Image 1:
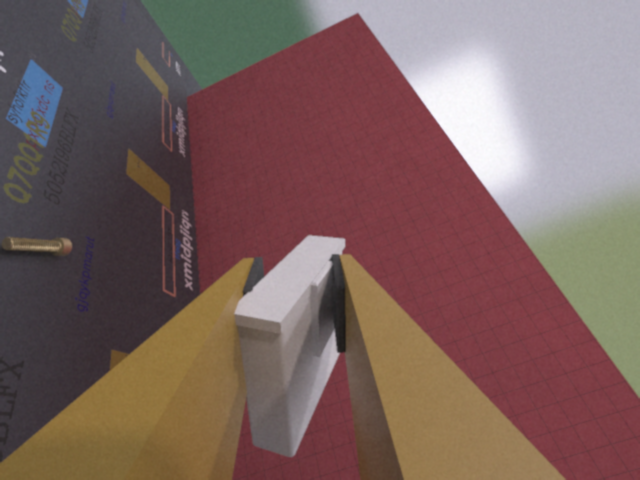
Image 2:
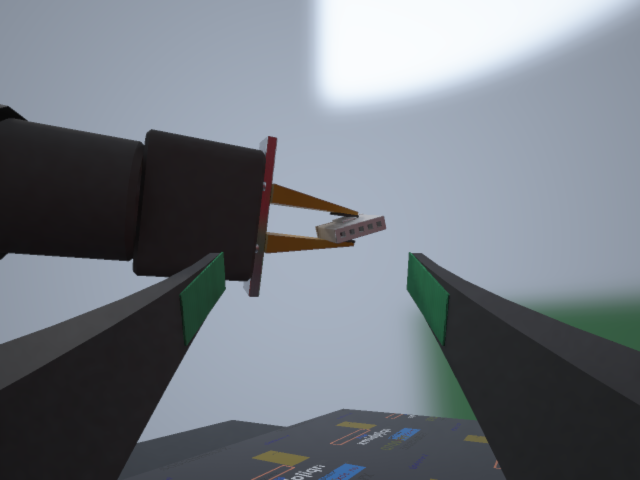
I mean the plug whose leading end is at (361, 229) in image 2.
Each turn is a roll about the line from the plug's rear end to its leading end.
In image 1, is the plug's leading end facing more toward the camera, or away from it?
Away
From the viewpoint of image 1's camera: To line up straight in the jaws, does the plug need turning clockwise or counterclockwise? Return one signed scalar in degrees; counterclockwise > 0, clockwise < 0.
21
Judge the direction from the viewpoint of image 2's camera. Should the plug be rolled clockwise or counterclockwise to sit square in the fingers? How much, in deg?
Clockwise, 21°
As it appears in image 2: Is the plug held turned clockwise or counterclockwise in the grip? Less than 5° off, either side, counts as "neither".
Counterclockwise
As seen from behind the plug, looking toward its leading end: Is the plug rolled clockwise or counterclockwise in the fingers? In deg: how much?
Clockwise, 21°
